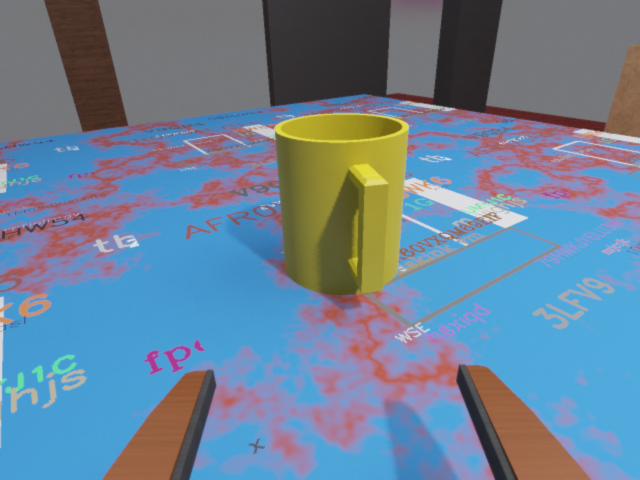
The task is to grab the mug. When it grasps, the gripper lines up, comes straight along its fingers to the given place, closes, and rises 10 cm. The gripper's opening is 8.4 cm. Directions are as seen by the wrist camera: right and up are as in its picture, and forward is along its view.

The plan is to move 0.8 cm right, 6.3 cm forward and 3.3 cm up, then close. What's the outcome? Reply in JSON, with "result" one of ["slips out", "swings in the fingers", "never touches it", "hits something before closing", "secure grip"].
{"result": "never touches it"}
